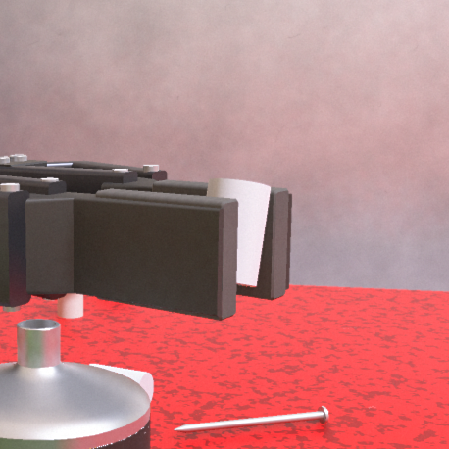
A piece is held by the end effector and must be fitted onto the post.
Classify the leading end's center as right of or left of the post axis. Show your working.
Leading end at (224, 283), post at (38, 324)
Gap along the axis ≈ 8.9 mm
Pushed straight on, it lands at (224, 319)
Its miss has a component of 185.8 px right
Scale that way ≈ 4.26 px/mm
Offset = 185.8 / 4.26 = 43.6 mm
=> Right
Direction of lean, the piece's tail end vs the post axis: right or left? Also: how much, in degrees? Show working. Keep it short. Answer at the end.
Leading end at (224, 283)
20 mm back along its center line: (237, 199)
If it were straight, that would be at (226, 198)
The difference has a component of 12.4 px right
At about 4.35 px/mm, that's 12.4 / 4.35 = 2.9 mm
Its tail end leans asin(2.9 / 20) = 8° that way, so its leading end points left
=> Right, 8 degrees
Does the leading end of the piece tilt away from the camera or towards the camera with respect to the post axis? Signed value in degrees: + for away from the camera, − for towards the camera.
-12
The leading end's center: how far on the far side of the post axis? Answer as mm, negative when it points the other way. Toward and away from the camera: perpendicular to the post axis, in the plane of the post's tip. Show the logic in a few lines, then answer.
Leading end at (224, 283), post at (38, 324)
Gap along the axis ≈ 8.9 mm
Pushed straight on, it lands at (224, 319)
Its miss has a component of 7.0 px away from the camera
Scale that way ≈ 1.07 px/mm
Offset = 7.0 / 1.07 = 6.5 mm
=> +6.5
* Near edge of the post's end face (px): (36, 329)
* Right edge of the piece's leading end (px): (255, 287)
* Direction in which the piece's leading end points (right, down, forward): [-0.15, 0.99, -0.04]
